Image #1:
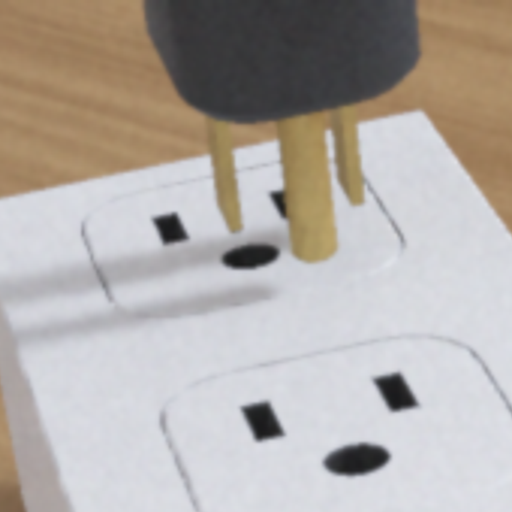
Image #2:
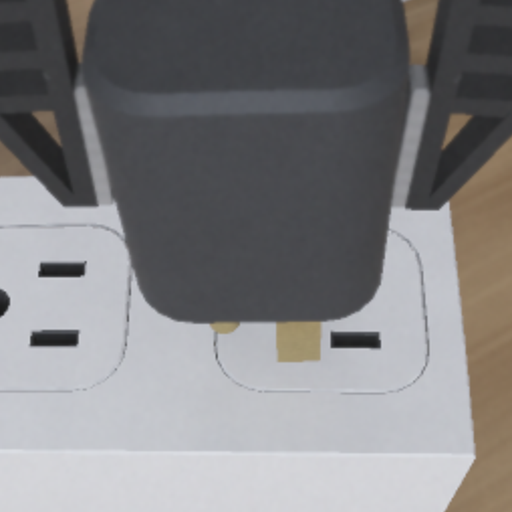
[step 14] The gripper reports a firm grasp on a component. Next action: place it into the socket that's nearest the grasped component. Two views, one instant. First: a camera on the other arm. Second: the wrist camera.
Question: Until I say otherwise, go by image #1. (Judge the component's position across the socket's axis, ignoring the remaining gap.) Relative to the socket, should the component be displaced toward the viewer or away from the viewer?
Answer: Away from the viewer
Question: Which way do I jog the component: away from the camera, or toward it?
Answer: away
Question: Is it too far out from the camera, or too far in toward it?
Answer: Too far in toward the camera, 8.1 mm.
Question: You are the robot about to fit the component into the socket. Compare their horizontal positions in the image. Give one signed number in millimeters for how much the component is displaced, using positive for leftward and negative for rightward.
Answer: -6.5 mm
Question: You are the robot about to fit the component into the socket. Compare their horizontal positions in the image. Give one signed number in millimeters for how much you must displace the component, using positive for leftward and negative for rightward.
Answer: +6.5 mm
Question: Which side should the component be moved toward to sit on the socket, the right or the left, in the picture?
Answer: left
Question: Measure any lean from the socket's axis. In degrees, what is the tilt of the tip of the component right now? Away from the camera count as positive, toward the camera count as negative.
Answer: +2.6°
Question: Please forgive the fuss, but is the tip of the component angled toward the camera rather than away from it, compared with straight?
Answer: No
